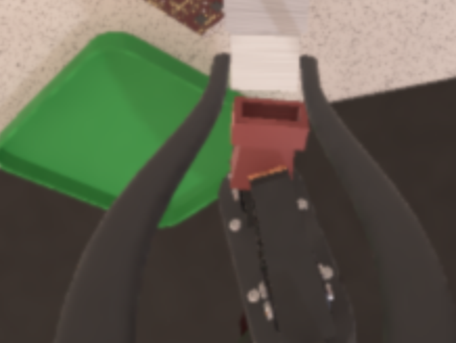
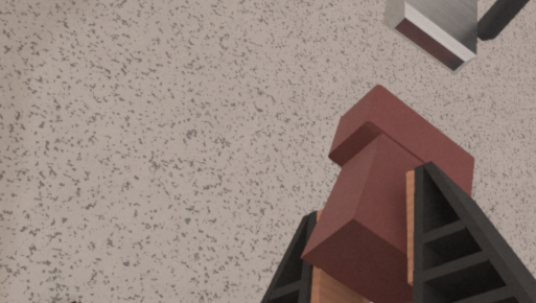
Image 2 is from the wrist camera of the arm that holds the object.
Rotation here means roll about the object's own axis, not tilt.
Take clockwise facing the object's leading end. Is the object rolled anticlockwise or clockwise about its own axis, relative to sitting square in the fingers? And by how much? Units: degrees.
Clockwise, 14.9 degrees
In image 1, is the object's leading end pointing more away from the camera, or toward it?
Toward
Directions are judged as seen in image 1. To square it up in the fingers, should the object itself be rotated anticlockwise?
Yes
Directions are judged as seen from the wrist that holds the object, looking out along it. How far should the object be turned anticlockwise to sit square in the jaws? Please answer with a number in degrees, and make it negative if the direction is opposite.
-14.9
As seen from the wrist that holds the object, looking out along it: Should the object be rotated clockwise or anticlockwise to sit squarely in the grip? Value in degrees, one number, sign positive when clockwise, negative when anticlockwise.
14.9
